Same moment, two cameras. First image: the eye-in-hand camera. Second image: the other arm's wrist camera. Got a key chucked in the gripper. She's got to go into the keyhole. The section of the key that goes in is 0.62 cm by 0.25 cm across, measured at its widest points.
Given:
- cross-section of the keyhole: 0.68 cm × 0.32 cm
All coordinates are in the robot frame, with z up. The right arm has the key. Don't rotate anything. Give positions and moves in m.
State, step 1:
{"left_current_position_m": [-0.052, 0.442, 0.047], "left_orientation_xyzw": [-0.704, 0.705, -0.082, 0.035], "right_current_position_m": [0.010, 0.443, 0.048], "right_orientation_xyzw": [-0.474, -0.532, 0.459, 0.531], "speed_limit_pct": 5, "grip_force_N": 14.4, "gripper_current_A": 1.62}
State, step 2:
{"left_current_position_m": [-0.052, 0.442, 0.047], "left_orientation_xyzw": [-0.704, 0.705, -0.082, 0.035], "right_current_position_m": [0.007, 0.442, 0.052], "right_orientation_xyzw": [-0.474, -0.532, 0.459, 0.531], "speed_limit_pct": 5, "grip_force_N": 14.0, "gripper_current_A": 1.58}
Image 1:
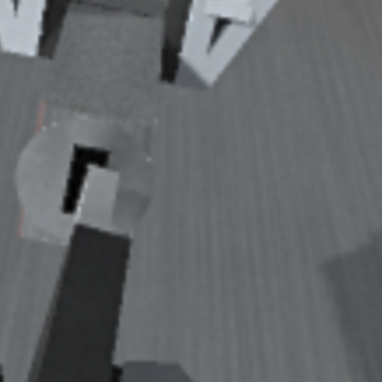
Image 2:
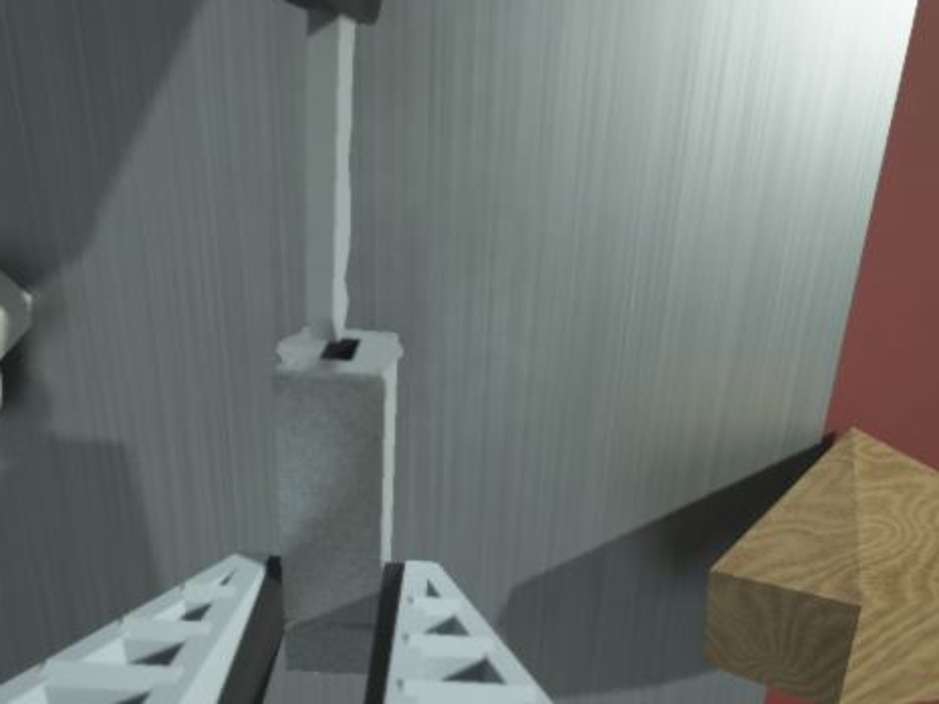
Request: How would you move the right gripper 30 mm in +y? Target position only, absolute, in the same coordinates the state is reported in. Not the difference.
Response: [0.007, 0.472, 0.052]

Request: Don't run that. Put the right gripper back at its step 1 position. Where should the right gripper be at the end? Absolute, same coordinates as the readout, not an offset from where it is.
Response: [0.010, 0.443, 0.048]
